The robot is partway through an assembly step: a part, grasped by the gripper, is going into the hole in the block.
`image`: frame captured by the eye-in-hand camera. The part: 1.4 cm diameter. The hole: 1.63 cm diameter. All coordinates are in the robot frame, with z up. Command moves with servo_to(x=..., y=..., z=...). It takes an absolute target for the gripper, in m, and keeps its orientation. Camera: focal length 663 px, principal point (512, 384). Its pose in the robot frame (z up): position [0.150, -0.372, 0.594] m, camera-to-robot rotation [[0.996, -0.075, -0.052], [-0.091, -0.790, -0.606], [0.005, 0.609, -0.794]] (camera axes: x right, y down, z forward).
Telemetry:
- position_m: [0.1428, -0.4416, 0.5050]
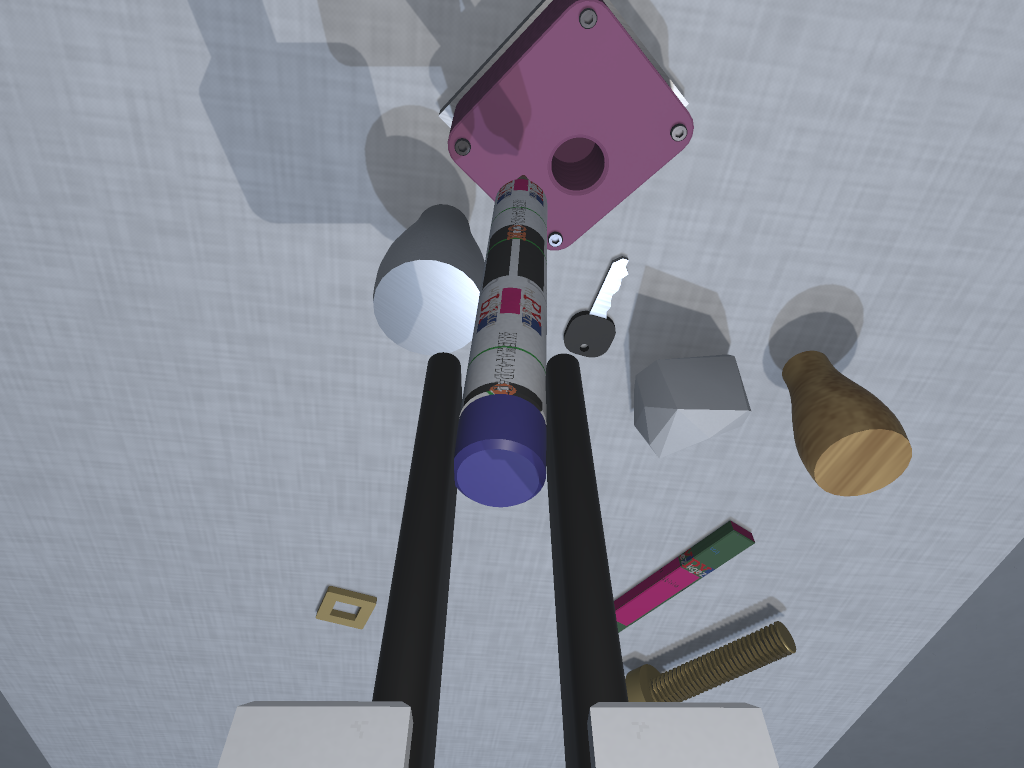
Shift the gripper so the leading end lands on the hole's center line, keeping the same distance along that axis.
servo_to(x=0.1596, y=-0.4436, z=0.5050)
